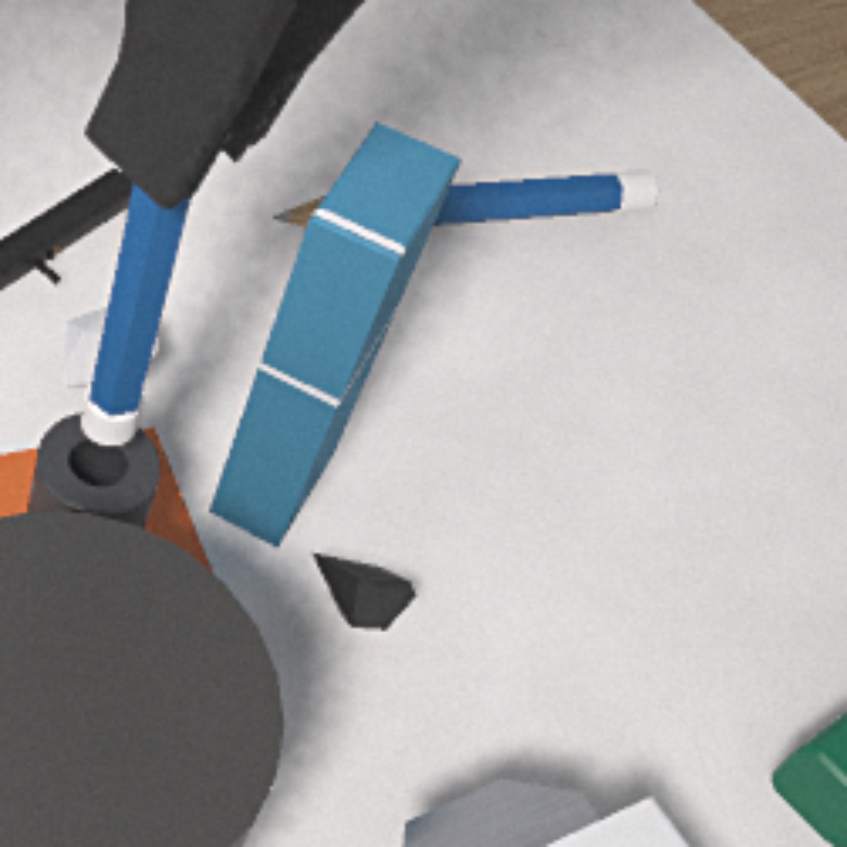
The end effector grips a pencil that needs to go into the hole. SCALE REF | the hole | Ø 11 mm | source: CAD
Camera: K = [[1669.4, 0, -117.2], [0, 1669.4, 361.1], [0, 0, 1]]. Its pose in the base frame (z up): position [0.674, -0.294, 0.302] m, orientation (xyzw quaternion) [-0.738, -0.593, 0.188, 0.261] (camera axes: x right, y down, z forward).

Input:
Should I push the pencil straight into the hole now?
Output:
Yes. It's lined up and straight, so push it straight in.
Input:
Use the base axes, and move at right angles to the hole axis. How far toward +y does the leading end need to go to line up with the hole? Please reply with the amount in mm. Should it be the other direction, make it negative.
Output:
-0.1
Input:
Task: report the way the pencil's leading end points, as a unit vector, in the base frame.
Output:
[0.00, 0.01, -1.00]
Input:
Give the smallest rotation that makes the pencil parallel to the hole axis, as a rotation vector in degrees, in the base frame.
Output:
[0, 0, 0]
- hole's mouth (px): [98, 460]
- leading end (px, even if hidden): [108, 425]
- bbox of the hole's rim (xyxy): [70, 436, 127, 484]
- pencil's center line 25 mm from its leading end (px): [127, 341]
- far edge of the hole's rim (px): [104, 437]
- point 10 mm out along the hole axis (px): [106, 429]
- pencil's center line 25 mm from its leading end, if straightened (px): [128, 341]
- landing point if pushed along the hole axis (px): [99, 461]
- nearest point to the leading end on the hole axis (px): [107, 425]
